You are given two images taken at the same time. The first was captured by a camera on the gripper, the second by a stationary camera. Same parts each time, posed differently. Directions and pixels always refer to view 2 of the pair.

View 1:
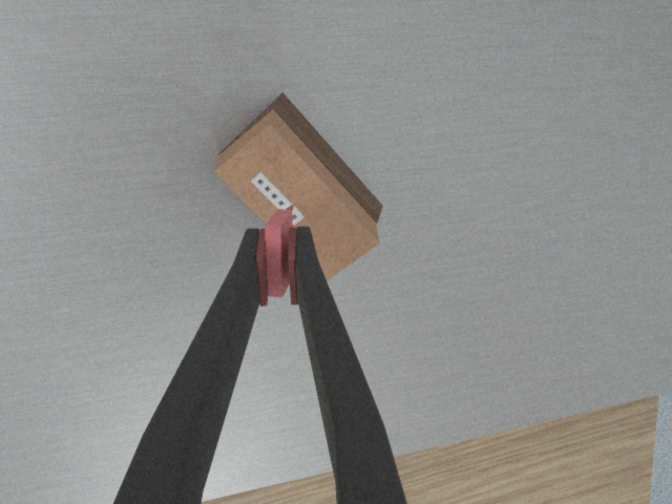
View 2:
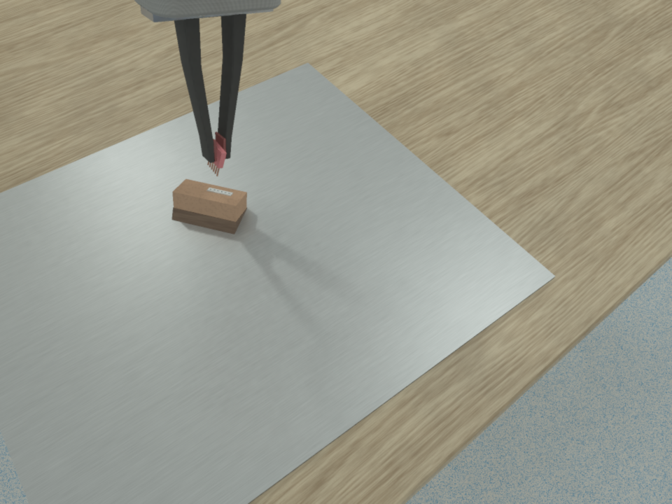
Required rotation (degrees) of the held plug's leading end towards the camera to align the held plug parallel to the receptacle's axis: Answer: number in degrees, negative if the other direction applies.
2
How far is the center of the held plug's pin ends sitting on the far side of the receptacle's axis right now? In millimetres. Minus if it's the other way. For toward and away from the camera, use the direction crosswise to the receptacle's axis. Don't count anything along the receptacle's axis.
-1
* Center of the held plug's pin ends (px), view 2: x=212, y=170
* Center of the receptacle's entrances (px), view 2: x=219, y=191

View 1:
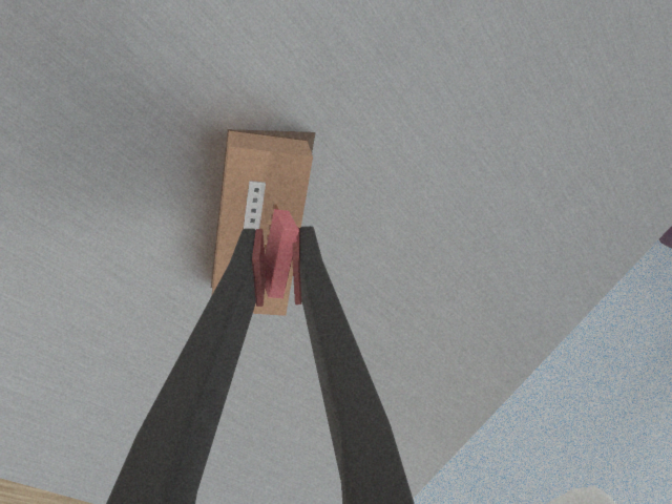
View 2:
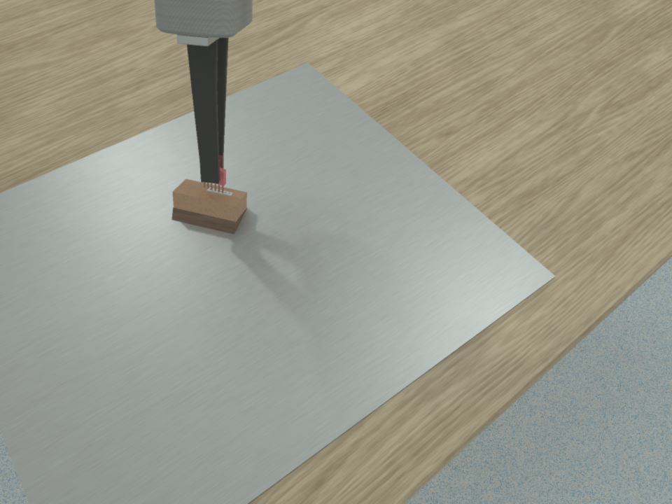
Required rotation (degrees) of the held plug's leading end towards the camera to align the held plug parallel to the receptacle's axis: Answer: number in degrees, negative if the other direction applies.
7
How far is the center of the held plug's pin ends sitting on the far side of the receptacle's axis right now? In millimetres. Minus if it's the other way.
-3
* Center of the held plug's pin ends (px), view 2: x=213, y=190
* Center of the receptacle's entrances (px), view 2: x=219, y=191
